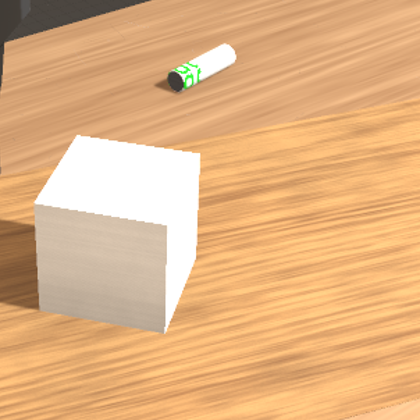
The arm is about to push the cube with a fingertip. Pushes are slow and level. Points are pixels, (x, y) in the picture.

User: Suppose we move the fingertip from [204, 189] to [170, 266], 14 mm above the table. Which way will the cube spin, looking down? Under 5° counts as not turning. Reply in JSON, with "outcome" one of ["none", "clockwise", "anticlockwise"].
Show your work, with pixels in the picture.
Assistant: In the picture, it goes mostly down.
The center of mass is at [119, 232]. Projected to the push's height, it's at [120, 259].
The push's line passes right of the center of mass.
Pushing down, right of the center of mass, turns it clockwise.
Answer: {"outcome": "clockwise"}
